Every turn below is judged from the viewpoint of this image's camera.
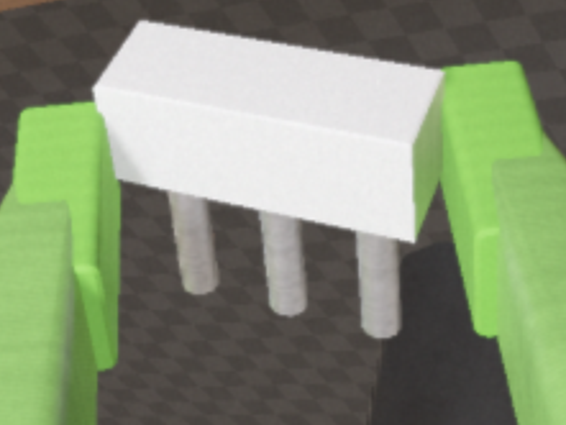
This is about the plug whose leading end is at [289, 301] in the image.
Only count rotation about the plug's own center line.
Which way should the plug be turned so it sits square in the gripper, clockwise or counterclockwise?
Counterclockwise

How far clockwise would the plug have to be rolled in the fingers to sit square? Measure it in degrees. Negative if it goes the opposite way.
-24
